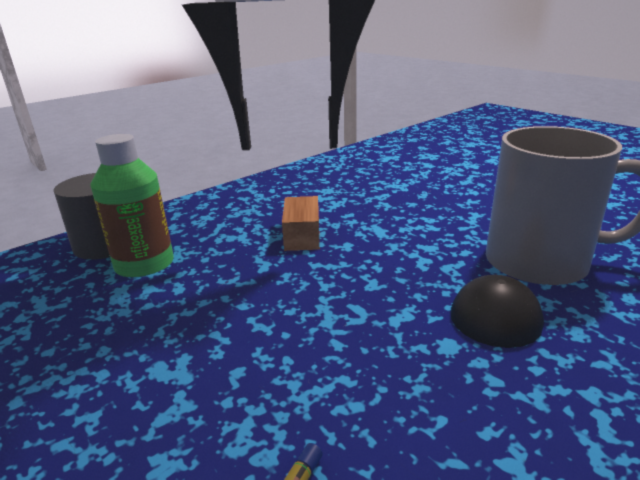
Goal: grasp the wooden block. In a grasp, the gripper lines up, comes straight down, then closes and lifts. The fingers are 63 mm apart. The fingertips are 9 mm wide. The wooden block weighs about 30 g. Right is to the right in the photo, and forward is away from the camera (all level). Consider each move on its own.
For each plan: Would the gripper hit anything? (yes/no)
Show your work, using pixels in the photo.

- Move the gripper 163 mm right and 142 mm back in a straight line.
Path of the gripper's tip: (289, 148) to (580, 219)
Height above the table: 95 mm to 95 mm
Nothing is in the way.
Answer: no

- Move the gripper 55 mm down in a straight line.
Path of the gripper's tip: (289, 148) to (294, 211)
Height above the table: 95 mm to 40 mm
Nothing is in the way.
Answer: no

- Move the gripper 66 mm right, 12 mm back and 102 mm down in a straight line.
Path of the gripper's tip: (289, 148) to (372, 263)
Height above the table: 95 mm to -7 mm
After 115 mm, a finger hits the table at (328, 259).
Answer: yes

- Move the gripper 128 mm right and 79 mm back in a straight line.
Path of the gripper's tip: (289, 148) to (480, 178)
Height above the table: 95 mm to 95 mm
Nothing is in the way.
Answer: no
